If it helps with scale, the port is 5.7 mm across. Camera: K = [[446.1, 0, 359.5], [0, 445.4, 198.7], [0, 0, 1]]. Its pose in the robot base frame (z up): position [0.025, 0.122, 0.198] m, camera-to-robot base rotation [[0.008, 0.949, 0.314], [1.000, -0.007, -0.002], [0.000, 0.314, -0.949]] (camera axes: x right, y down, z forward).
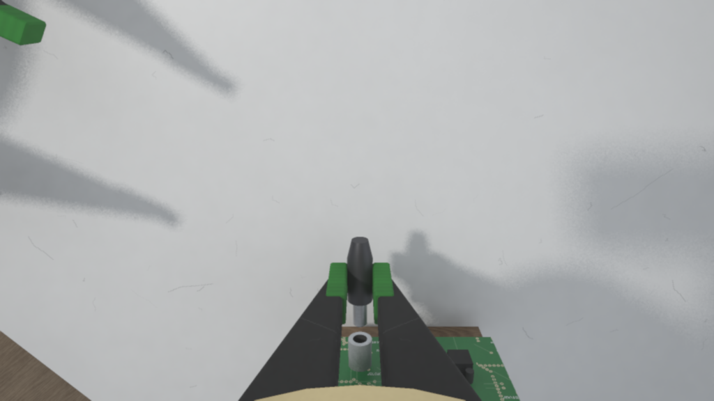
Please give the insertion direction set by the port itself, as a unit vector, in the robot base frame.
[1.00, -0.01, 0.00]
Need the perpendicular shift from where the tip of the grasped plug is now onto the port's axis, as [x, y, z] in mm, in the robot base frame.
[0.0, 0.0, -3.1]
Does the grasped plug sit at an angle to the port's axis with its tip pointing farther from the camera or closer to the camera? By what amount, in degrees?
0 degrees
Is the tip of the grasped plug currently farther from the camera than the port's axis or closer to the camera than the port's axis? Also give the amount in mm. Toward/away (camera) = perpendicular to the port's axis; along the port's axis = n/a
3.1 mm closer
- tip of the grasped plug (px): (359, 324)
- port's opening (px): (360, 338)
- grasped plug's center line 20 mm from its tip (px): (359, 277)
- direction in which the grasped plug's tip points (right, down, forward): [0.00, 0.95, 0.31]
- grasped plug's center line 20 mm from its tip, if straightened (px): (359, 277)
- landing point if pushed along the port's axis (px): (359, 343)
